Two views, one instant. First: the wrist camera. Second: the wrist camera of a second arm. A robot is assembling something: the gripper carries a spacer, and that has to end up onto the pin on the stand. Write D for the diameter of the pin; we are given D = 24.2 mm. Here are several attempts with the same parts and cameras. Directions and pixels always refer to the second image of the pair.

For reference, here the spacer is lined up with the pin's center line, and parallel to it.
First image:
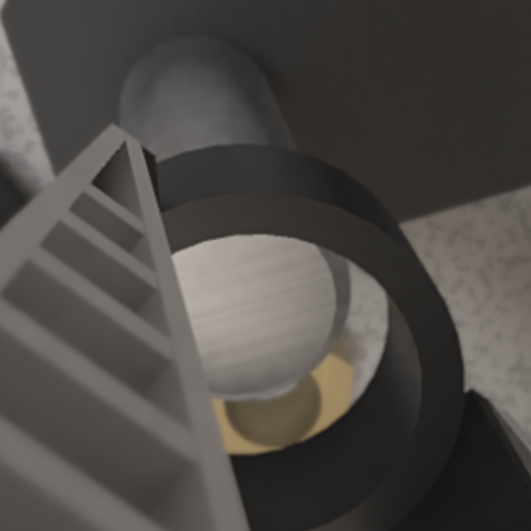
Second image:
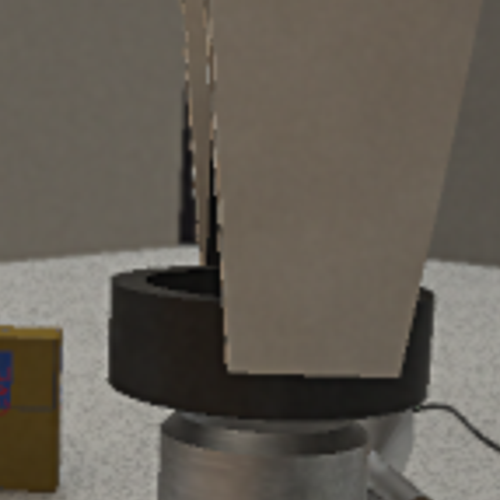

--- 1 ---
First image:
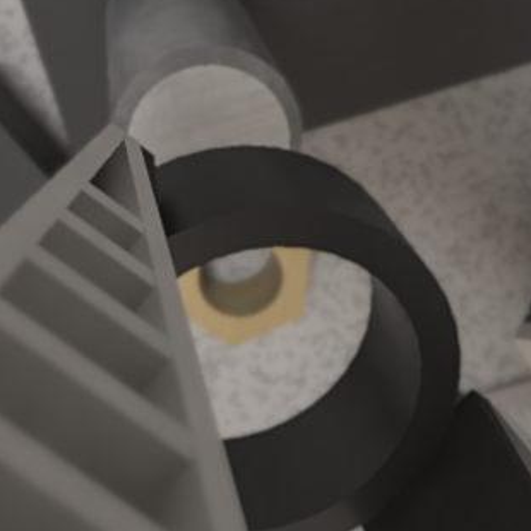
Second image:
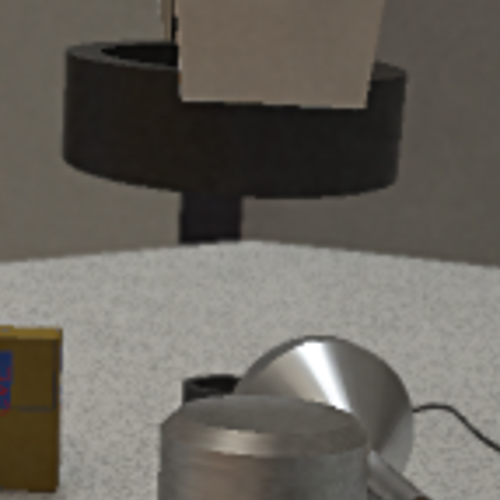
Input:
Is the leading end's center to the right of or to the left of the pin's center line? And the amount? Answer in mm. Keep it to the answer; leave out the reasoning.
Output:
left, 5 mm
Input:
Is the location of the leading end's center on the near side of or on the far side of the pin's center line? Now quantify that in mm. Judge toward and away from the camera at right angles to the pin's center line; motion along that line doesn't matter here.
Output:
near side, 4 mm
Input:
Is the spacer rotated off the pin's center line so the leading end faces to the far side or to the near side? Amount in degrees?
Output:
far side, 8 degrees
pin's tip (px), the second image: (266, 413)
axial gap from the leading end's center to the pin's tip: 28 mm

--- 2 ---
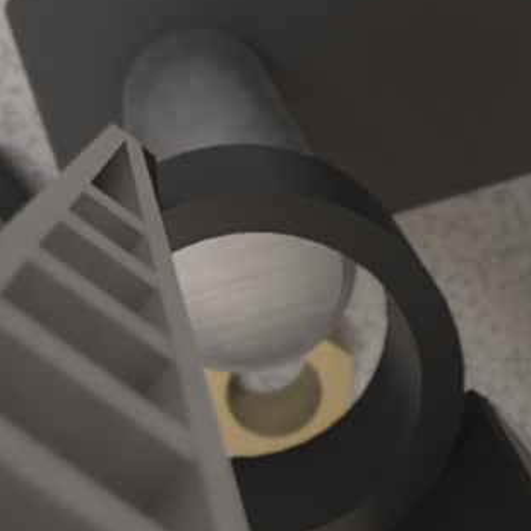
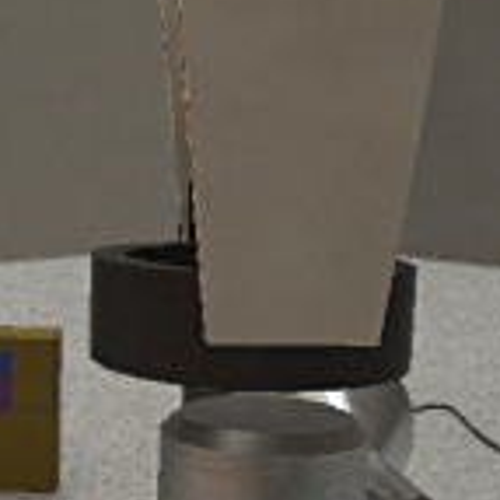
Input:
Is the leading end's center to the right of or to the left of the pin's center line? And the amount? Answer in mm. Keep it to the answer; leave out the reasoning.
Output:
left, 2 mm
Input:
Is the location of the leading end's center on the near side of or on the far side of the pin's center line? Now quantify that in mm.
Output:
0 mm
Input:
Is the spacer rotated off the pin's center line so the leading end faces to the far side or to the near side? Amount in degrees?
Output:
0 degrees
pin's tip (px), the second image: (266, 413)
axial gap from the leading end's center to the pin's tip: 6 mm

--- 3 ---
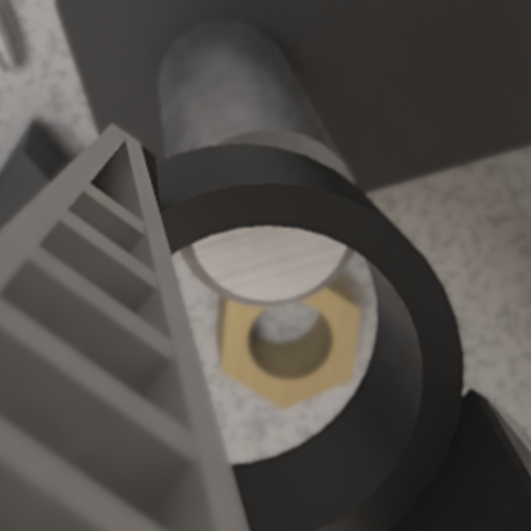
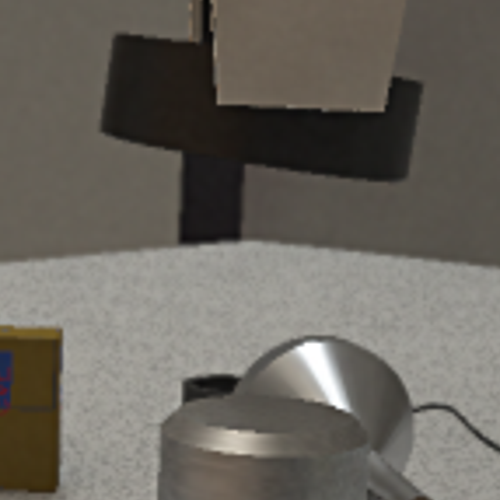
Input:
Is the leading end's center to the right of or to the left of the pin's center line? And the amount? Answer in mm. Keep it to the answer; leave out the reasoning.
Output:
left, 3 mm
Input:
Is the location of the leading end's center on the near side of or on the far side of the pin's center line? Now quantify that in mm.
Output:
far side, 8 mm
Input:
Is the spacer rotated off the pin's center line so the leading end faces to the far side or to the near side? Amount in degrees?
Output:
far side, 2 degrees
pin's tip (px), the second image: (266, 413)
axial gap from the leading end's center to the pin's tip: 29 mm
